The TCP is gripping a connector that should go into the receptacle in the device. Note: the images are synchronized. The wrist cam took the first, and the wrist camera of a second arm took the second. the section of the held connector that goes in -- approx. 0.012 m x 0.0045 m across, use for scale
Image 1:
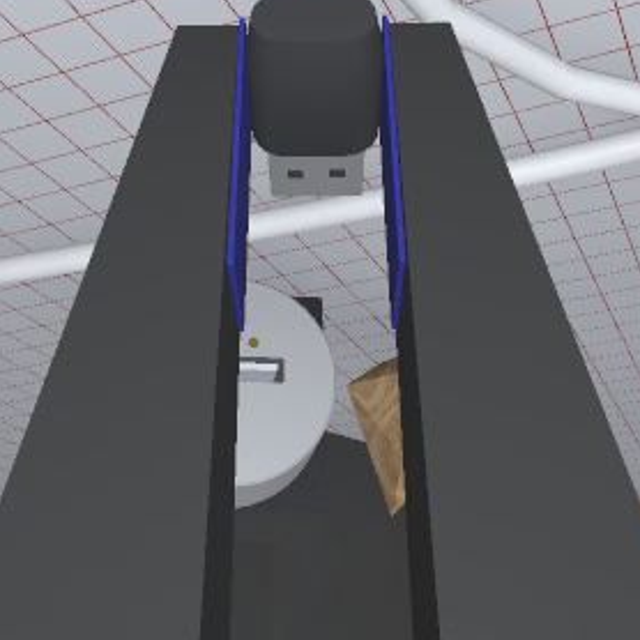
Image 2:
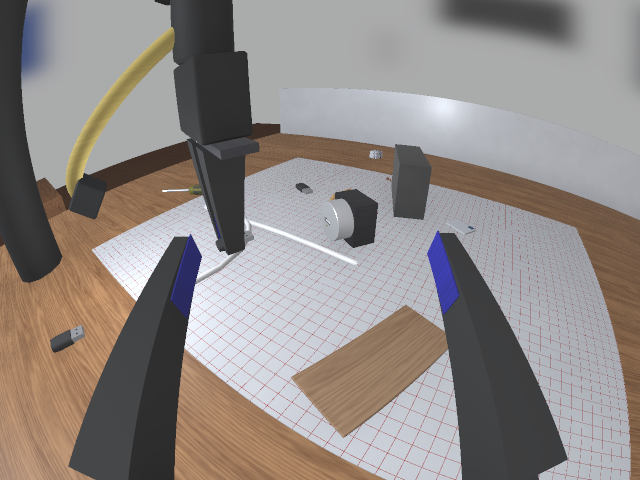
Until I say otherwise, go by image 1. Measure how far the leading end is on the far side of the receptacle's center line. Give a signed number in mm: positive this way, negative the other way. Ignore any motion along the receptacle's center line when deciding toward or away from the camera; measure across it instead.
-2.5
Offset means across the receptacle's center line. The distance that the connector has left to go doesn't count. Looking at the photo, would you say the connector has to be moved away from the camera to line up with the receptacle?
Yes
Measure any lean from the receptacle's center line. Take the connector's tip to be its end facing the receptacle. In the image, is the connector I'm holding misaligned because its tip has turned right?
Yes
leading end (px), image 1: (316, 182)
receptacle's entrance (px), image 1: (252, 369)
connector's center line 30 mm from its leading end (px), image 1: (314, 37)
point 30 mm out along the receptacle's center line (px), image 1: (272, 307)
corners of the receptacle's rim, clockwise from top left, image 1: (221, 355), (284, 357), (284, 383), (220, 381)
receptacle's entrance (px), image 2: (327, 220)
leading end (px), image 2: (251, 234)
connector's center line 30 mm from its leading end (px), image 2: (221, 245)
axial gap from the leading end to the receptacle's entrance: 77.6 mm
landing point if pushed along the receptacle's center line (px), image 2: (327, 218)
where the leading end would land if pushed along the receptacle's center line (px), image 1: (252, 382)
